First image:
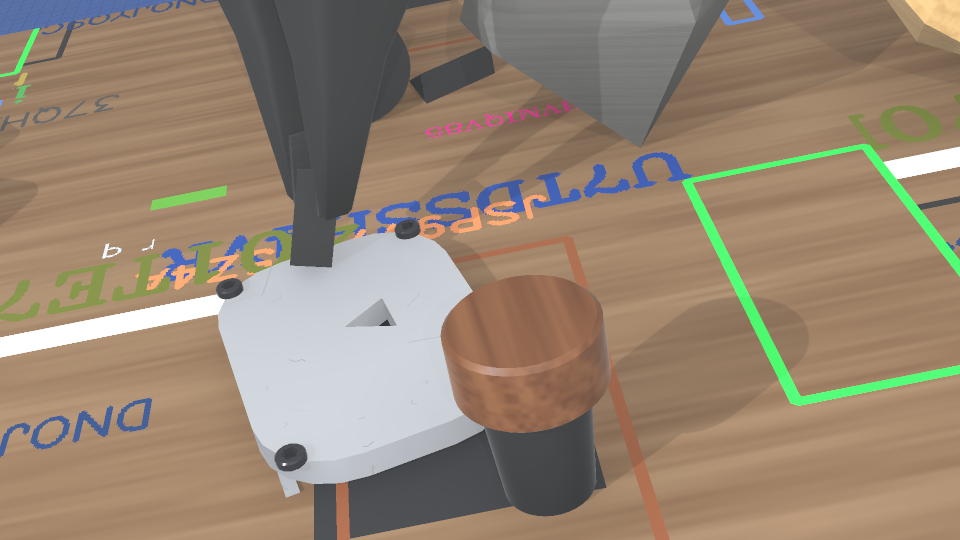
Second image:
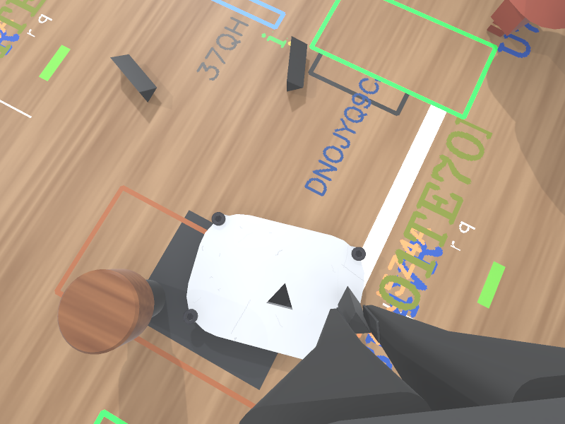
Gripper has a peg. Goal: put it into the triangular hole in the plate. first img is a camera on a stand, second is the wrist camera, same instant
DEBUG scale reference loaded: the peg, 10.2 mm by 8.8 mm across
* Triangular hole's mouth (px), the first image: (374, 316)
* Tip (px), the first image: (310, 260)
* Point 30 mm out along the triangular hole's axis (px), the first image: (345, 206)
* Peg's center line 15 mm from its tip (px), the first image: (315, 206)
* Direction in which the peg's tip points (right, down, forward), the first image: [-0.14, 0.87, 0.48]
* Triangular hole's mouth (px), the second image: (281, 298)
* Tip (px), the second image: (348, 297)
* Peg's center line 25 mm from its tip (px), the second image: (356, 324)
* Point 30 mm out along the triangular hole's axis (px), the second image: (280, 307)
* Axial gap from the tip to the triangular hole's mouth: 1 mm
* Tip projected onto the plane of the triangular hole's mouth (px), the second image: (347, 297)
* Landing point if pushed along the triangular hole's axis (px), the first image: (311, 265)
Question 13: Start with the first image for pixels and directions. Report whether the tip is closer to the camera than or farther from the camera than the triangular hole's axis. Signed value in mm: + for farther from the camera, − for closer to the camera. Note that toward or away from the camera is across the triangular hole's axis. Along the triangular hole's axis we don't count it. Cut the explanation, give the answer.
29
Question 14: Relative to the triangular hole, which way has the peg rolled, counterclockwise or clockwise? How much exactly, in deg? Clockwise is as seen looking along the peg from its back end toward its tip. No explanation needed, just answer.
Counterclockwise, 19 deg
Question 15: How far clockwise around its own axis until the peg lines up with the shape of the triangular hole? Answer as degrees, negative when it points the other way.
19
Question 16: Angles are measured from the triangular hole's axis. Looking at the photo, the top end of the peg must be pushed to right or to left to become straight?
left
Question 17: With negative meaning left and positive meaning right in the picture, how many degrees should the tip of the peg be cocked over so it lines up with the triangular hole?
18°
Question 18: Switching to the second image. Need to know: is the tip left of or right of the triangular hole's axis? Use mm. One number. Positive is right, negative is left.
31
